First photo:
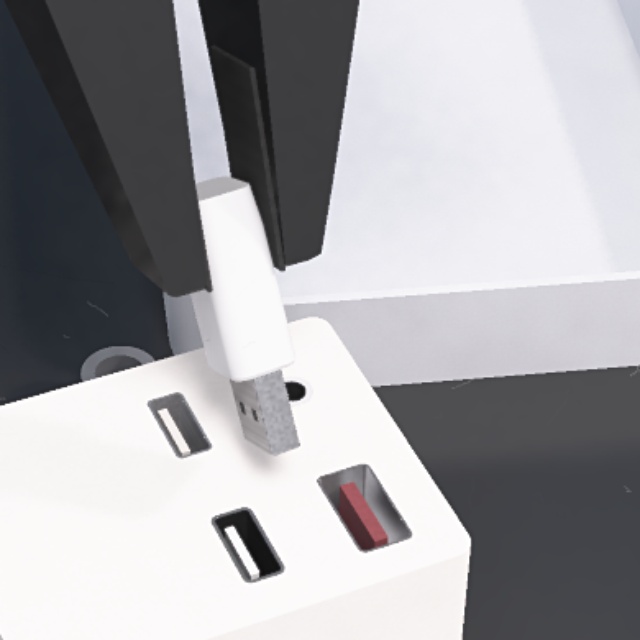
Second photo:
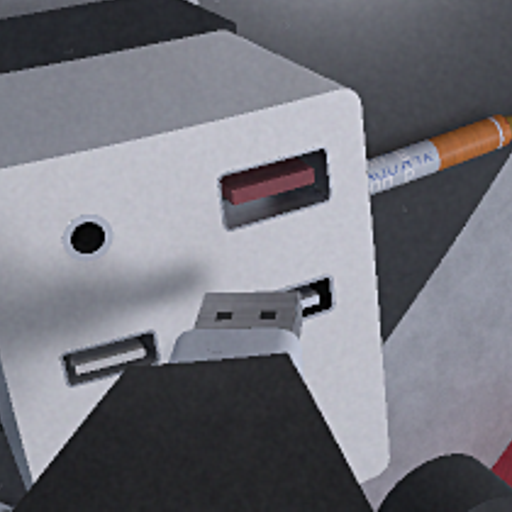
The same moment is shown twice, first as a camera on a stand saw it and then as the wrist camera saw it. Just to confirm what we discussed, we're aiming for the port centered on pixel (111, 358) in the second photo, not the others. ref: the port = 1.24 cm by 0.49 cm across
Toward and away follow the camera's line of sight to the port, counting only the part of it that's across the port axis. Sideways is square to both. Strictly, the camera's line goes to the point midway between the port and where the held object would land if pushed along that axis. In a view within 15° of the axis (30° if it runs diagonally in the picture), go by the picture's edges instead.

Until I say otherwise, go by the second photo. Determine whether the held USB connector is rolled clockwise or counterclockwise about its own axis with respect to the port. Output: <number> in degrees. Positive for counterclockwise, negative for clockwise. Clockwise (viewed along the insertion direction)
0
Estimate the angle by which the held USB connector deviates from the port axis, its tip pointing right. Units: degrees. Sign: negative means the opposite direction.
29
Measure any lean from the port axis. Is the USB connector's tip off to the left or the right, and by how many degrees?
The right, 29°
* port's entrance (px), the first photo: x=179, y=425
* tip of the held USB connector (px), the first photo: x=272, y=443
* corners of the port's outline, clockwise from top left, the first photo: x=148, y=402, x=179, y=393, x=210, y=447, x=179, y=457
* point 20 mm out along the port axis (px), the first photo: x=177, y=326
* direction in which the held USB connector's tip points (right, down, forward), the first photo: [0.22, 0.95, 0.23]
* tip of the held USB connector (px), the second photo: x=254, y=305
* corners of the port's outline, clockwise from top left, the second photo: x=62, y=355, x=152, y=331, x=158, y=361, x=69, y=385
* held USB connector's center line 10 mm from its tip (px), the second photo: x=243, y=350
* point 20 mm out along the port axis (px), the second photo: x=160, y=438
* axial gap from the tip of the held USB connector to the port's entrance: 9 mm
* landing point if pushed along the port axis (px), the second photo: x=225, y=277
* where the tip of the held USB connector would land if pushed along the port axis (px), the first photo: x=271, y=488
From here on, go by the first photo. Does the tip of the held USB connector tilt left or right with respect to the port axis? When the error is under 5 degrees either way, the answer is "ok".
right
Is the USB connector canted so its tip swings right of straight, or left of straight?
Right
